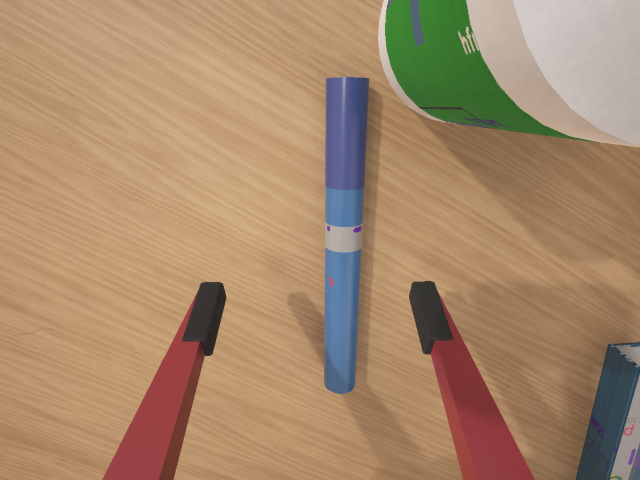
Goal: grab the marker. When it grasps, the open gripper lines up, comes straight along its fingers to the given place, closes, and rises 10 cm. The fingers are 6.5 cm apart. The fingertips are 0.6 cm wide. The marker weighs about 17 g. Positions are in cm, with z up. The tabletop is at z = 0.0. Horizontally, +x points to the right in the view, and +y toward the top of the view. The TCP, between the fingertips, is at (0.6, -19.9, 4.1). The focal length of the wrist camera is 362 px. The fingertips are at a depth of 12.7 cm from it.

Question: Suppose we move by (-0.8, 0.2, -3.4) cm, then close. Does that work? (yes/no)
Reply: yes

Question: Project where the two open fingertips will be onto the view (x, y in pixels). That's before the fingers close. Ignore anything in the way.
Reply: (225, 249) and (373, 248)

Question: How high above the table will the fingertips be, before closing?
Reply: 0.7 cm

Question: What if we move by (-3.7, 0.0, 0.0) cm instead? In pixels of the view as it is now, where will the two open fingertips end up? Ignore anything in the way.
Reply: (119, 290) and (304, 289)

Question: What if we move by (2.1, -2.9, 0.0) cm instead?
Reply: (286, 358) and (457, 357)

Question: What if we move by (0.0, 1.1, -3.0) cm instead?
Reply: (240, 231) and (394, 231)
